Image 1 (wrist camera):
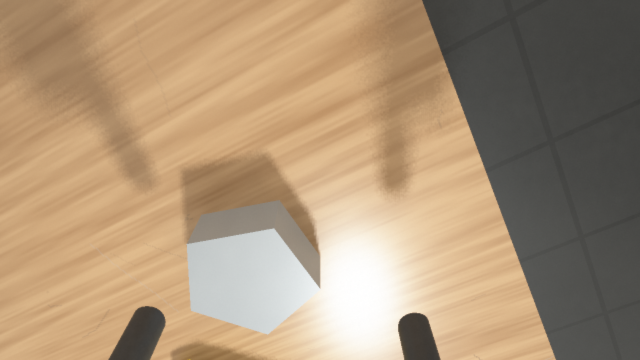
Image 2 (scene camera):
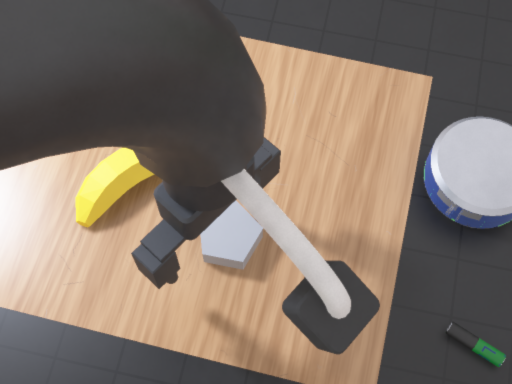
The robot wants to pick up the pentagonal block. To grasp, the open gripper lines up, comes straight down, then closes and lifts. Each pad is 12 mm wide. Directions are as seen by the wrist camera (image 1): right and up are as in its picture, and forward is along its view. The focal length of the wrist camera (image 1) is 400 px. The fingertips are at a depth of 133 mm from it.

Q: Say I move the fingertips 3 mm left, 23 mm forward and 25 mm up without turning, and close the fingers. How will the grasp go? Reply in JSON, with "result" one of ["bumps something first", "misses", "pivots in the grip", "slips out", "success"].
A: {"result": "success"}

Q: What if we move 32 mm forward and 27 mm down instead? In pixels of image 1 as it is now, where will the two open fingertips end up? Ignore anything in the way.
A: [196, 354] and [382, 359]

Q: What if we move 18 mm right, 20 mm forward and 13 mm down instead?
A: [232, 334] and [433, 339]

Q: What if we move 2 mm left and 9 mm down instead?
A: [161, 343] and [392, 349]

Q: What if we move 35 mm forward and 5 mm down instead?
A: [198, 300] and [381, 304]

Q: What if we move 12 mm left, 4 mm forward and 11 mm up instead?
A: [134, 281] and [359, 287]
